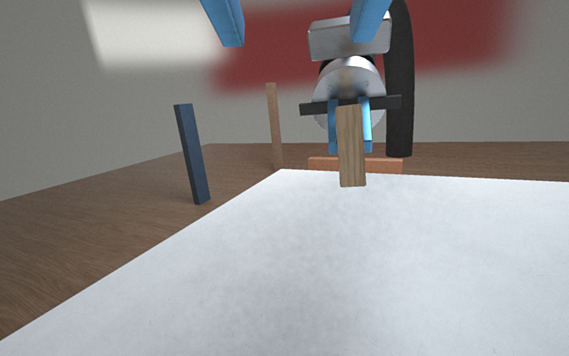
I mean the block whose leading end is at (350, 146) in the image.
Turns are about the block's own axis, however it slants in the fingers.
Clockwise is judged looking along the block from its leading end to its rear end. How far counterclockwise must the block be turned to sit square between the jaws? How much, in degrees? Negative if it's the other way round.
-2
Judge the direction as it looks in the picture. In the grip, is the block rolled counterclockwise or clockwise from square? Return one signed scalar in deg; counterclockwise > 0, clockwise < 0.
2
